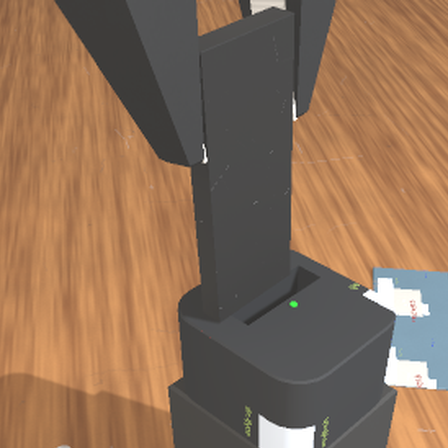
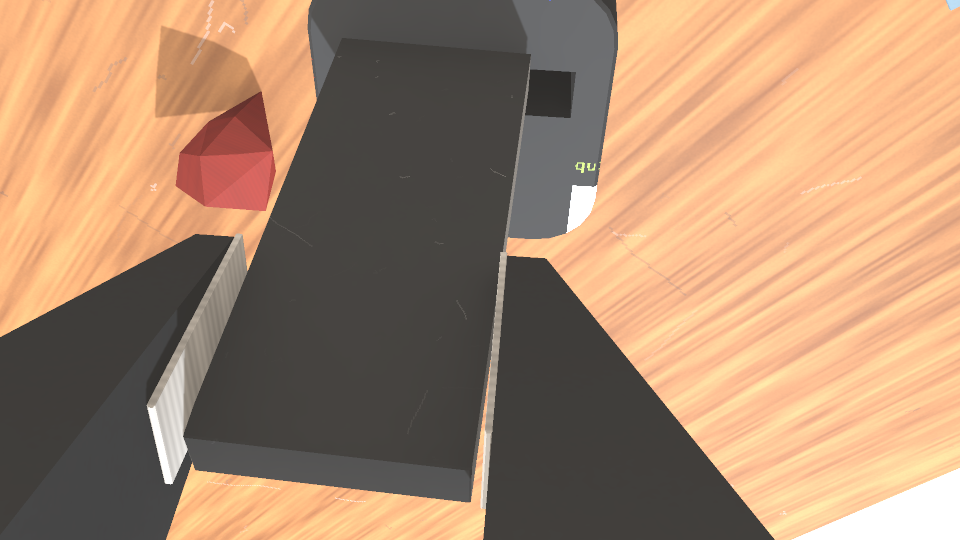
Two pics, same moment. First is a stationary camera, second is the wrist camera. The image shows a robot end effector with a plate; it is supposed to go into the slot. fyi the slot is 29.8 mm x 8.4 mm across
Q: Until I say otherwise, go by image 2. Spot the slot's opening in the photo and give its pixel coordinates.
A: (474, 89)
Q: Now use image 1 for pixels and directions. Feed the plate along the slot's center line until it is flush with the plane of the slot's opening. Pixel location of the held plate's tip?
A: (247, 295)
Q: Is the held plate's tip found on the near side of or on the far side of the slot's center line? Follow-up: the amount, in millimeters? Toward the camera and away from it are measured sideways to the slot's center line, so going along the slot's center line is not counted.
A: near side, 1.1 mm
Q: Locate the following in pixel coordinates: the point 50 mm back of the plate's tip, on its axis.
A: (241, 117)
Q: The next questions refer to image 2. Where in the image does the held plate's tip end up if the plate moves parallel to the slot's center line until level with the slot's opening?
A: (436, 60)
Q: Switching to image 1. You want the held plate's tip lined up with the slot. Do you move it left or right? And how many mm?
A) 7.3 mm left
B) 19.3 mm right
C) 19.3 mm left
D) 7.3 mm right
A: D
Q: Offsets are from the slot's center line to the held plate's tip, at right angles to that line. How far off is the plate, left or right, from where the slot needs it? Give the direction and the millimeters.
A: 7.3 mm left
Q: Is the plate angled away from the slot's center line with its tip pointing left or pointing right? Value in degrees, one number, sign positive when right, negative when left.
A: 2
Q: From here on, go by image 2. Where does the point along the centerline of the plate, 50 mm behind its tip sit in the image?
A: (368, 319)
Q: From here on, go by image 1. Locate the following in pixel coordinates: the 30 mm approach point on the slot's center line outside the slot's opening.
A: (277, 195)
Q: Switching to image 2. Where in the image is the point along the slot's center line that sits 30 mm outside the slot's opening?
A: (456, 225)
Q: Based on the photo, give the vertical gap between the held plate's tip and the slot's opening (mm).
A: 0.8 mm
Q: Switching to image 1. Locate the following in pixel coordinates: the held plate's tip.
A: (247, 293)
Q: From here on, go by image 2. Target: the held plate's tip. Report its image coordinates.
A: (436, 63)
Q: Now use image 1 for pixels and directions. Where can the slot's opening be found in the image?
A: (274, 294)
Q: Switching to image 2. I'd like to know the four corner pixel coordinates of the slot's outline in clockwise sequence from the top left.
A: (375, 59), (576, 72), (570, 118), (378, 105)
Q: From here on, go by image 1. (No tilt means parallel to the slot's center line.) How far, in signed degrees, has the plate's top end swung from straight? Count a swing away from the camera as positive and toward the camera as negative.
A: -2°
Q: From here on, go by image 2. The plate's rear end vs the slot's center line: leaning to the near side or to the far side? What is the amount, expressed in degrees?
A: far side, 1 degree
